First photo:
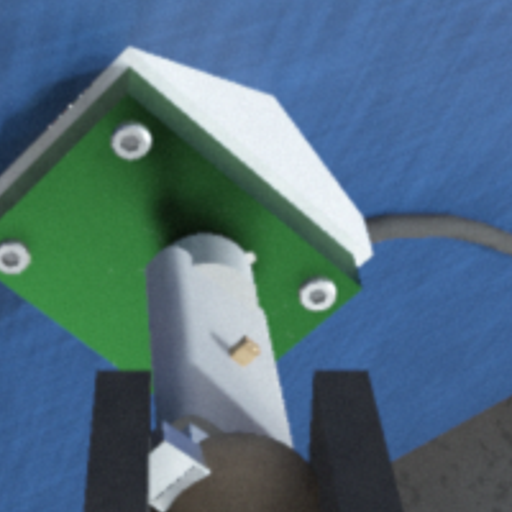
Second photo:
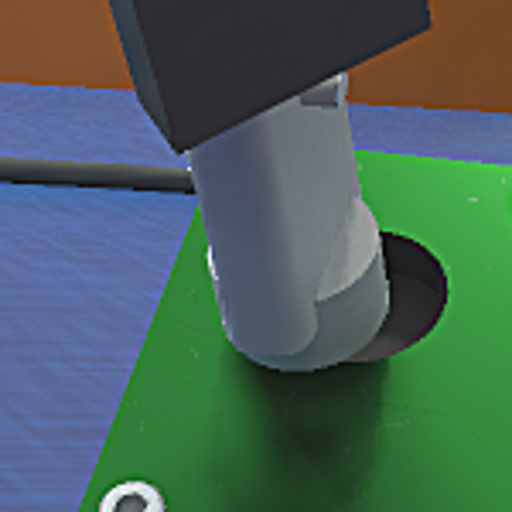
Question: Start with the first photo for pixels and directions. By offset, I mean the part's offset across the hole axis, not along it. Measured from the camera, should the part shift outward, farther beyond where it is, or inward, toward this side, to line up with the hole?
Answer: Outward
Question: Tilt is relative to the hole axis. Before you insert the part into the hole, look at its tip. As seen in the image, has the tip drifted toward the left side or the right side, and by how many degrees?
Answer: The left side, 3 degrees
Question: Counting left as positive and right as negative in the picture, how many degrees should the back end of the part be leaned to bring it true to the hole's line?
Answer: 3°
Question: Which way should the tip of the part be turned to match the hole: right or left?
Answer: Right
